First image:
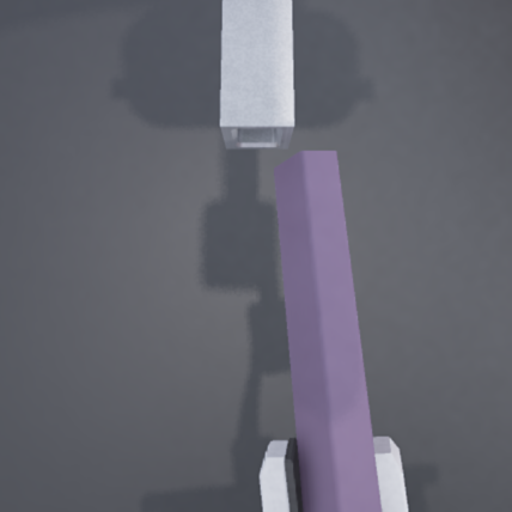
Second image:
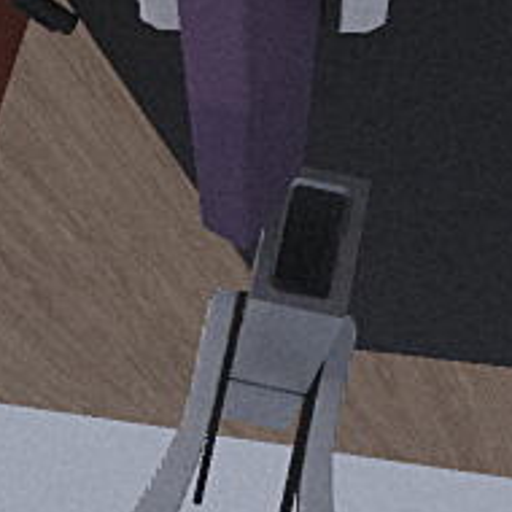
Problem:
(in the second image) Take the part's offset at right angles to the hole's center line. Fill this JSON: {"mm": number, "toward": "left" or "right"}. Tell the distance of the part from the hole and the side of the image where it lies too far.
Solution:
{"mm": 8, "toward": "left"}
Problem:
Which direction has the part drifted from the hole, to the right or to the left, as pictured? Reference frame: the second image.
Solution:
It has drifted to the left.
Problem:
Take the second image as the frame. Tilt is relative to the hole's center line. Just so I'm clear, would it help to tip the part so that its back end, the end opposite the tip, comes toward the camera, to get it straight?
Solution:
No
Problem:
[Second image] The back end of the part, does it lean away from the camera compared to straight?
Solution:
No
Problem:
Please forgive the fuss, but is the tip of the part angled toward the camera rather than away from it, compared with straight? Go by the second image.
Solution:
No
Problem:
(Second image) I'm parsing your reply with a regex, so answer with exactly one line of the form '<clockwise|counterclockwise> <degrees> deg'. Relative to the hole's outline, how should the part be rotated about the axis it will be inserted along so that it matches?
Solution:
counterclockwise 19 deg
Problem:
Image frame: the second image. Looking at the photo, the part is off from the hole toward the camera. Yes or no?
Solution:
No
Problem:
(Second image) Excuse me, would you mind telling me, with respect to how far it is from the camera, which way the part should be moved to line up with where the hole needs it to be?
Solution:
Nearer the camera
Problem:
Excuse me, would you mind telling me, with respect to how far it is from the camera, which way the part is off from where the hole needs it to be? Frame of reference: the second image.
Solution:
Too far from the camera
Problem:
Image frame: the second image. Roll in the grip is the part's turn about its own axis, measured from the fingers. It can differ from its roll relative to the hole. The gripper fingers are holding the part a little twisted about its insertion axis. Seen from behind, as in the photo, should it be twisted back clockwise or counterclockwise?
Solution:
Counterclockwise
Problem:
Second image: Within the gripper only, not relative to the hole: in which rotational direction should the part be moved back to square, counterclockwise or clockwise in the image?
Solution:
Counterclockwise
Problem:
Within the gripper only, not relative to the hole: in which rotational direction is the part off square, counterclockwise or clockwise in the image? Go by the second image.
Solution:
Clockwise
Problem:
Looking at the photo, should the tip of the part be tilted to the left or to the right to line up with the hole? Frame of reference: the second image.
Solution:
To the left.
